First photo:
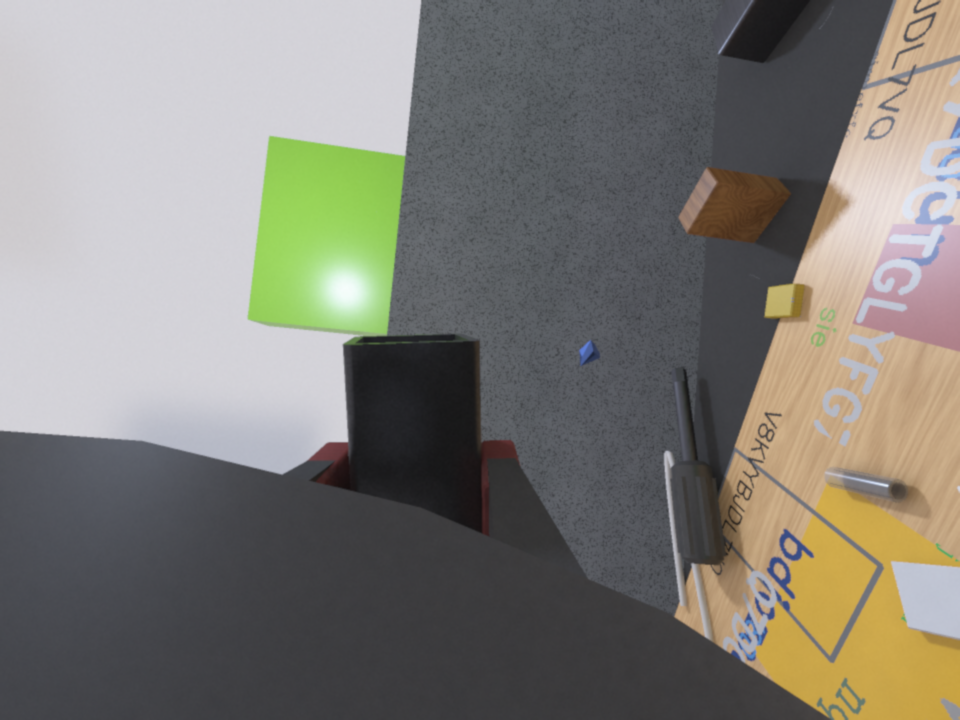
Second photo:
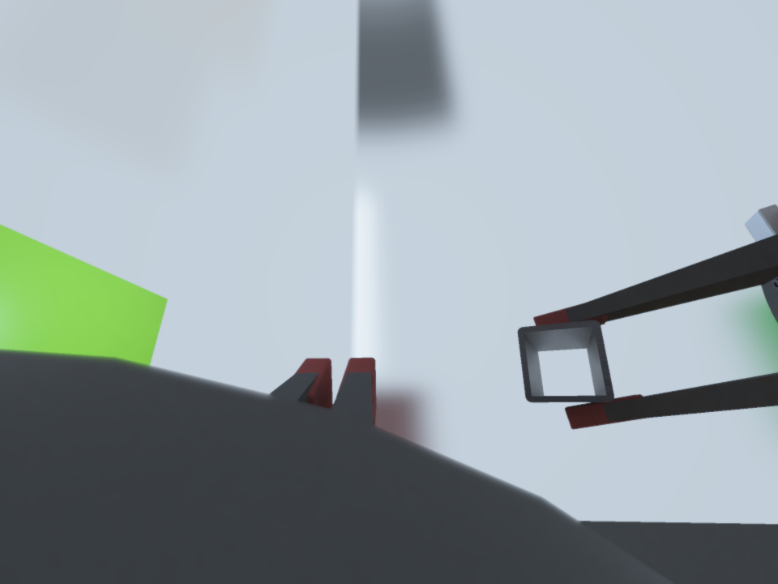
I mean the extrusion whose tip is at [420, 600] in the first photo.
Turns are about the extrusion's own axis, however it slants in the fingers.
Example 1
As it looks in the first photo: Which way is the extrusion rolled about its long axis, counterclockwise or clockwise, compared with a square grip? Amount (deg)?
10° counterclockwise
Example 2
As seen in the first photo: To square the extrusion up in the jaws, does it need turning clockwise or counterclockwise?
clockwise
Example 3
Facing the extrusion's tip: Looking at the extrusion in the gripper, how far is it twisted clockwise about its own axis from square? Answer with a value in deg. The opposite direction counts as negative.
10
